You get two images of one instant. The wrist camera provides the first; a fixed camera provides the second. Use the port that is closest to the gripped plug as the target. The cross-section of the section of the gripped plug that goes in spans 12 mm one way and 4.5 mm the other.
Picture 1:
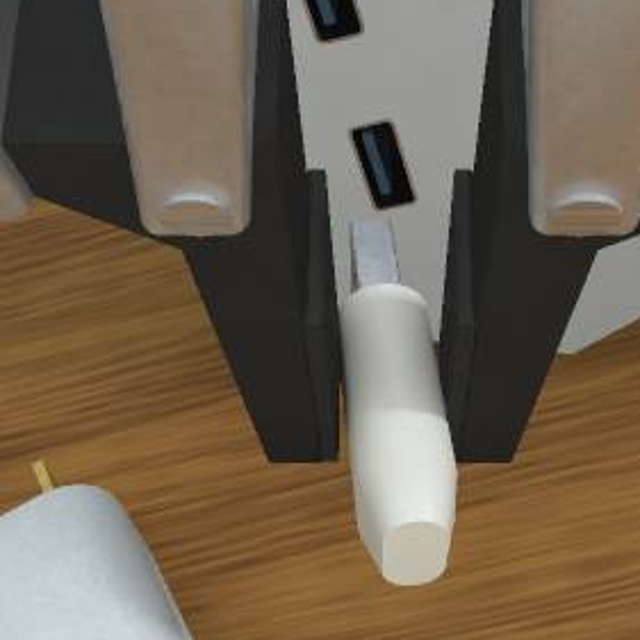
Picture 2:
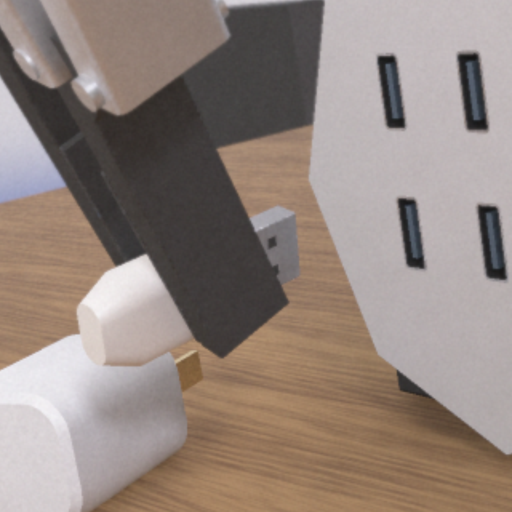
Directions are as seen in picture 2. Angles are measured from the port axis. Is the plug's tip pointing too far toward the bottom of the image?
No
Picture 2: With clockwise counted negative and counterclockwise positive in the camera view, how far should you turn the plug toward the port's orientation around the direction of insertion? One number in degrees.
+15°
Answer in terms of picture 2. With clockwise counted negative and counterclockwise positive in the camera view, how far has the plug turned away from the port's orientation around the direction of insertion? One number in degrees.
-15°
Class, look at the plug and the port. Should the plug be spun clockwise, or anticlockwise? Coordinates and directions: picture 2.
anticlockwise
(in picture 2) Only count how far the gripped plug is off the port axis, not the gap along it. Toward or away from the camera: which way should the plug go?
Away from the camera
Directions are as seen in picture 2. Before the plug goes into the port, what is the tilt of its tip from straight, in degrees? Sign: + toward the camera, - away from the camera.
-3°
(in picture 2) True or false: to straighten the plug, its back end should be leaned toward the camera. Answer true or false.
false
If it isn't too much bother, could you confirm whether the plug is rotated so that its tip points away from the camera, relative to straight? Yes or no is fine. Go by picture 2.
Yes
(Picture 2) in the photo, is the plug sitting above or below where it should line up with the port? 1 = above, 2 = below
1
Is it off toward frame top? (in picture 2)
Yes
